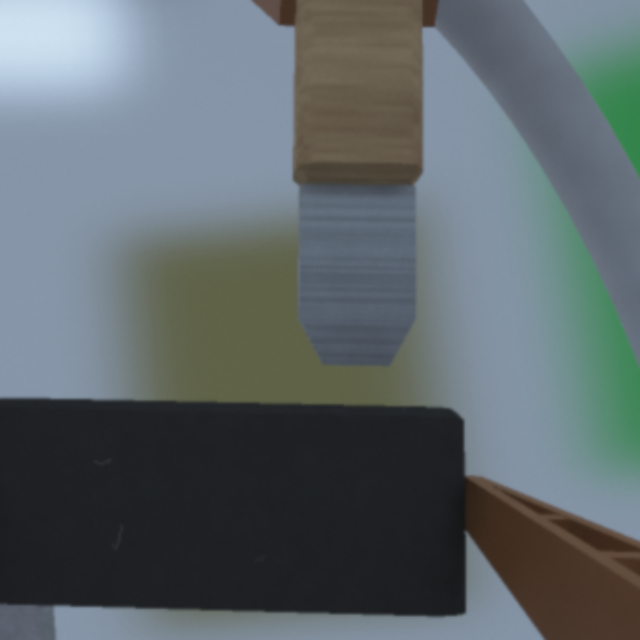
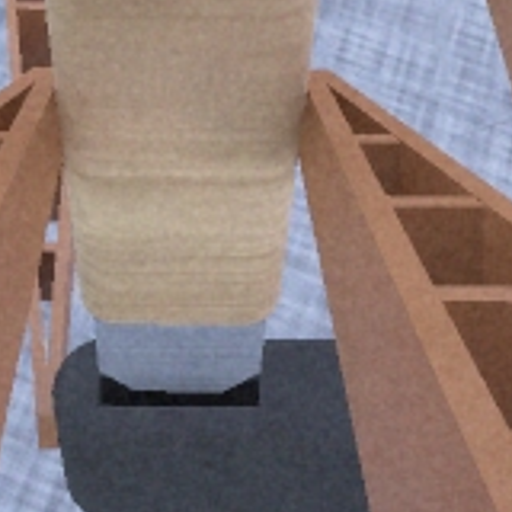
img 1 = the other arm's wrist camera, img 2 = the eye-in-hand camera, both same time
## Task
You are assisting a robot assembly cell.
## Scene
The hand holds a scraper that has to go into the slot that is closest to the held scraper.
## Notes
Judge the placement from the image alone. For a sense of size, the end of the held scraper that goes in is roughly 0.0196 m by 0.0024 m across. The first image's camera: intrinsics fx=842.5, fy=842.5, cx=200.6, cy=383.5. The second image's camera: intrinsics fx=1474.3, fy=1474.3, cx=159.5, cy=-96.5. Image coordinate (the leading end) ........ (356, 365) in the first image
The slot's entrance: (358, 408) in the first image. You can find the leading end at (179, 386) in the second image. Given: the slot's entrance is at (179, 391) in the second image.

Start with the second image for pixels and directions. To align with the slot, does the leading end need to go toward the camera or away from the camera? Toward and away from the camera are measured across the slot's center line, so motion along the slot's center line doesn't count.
away
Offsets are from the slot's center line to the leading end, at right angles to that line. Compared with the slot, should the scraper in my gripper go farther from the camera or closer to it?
It should go farther from the camera.
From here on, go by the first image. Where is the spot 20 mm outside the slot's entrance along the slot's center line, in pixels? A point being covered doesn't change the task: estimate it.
(358, 289)
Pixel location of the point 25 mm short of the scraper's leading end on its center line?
(356, 220)
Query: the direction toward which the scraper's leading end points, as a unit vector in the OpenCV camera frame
[-0.02, 0.99, -0.12]
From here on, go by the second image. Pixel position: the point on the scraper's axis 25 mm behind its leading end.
(179, 303)
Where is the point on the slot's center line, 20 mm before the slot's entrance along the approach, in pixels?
(179, 328)
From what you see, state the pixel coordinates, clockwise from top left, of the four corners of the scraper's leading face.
(135, 381), (223, 382), (223, 391), (135, 390)
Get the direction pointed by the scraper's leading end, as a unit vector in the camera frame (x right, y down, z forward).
[0.01, 0.63, 0.78]
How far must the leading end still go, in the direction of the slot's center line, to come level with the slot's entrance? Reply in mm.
7.5 mm
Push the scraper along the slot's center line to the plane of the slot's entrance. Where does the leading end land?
(179, 408)
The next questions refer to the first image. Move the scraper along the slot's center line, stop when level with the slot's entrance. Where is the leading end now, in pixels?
(356, 409)
